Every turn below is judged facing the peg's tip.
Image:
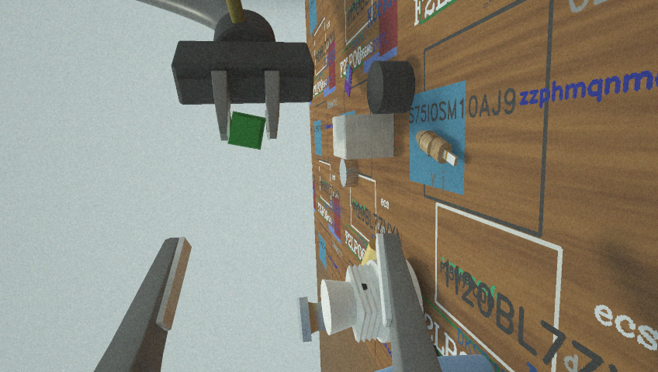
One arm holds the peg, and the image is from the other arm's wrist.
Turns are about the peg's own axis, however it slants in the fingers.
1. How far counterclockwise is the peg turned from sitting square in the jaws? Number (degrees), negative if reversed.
-13
